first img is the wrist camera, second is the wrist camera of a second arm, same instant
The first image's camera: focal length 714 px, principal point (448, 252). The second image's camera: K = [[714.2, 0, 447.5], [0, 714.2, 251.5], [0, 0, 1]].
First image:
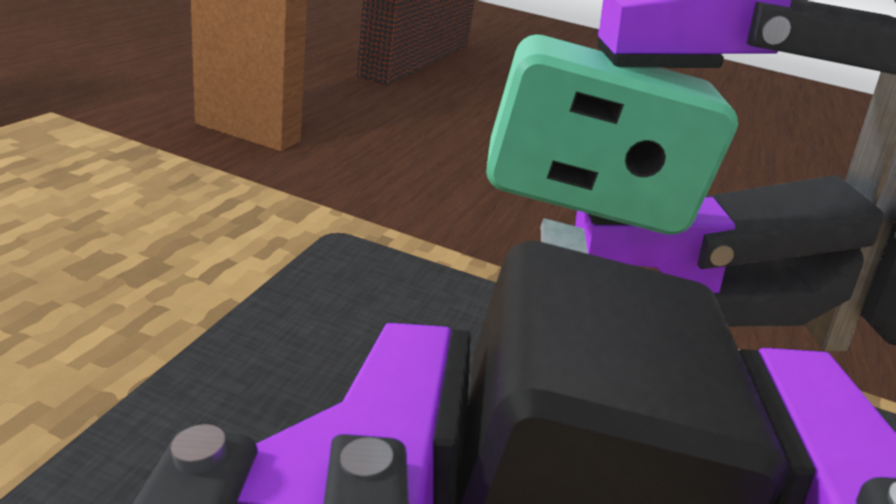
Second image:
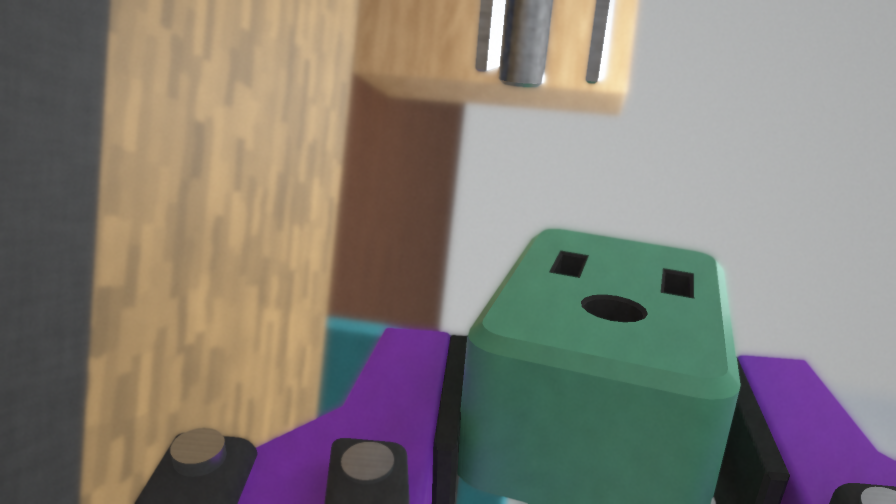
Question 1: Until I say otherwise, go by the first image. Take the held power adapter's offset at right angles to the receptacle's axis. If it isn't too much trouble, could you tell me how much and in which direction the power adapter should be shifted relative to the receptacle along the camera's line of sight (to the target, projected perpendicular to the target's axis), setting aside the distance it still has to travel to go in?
10 mm toward the camera

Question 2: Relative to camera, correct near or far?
Near

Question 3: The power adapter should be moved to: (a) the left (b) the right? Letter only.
b

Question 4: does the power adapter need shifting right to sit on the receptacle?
yes

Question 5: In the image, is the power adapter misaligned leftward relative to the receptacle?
Yes
